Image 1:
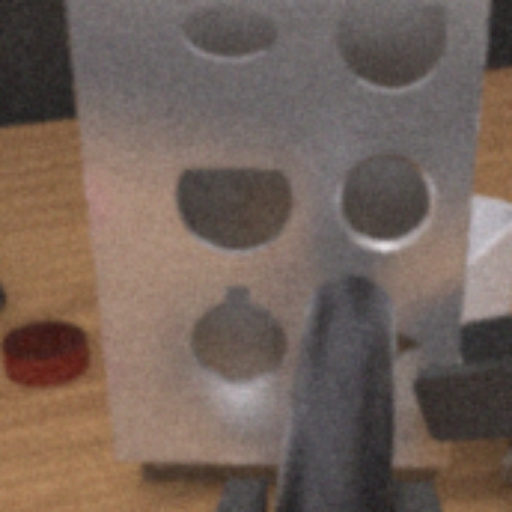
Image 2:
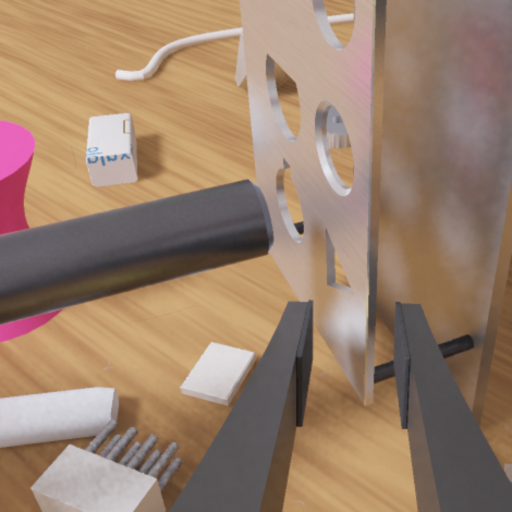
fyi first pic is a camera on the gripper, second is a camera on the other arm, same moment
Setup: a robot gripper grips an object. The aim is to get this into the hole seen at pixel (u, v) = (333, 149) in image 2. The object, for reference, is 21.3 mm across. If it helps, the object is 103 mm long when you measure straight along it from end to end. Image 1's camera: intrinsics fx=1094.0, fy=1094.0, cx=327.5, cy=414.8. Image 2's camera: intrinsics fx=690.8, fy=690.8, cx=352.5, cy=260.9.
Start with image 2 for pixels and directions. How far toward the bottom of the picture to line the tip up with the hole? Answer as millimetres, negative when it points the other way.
-12.7
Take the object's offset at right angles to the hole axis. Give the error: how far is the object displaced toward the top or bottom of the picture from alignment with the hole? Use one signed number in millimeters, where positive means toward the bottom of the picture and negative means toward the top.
+12.7 mm
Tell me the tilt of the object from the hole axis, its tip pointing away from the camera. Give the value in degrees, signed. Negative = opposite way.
-3
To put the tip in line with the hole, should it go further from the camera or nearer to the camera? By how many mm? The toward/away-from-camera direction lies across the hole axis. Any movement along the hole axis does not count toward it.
Nearer, 17.7 mm
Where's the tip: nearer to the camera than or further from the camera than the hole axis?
Further
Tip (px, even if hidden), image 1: (351,311)
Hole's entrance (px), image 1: (385,203)
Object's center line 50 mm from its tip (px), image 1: (340,431)
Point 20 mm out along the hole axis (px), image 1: (388,236)
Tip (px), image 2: (263,215)
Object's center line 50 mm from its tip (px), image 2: (72,262)
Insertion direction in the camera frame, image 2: [0.90, -0.26, 0.34]
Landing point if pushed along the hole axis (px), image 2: (322,200)
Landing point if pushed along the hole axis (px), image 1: (350,280)
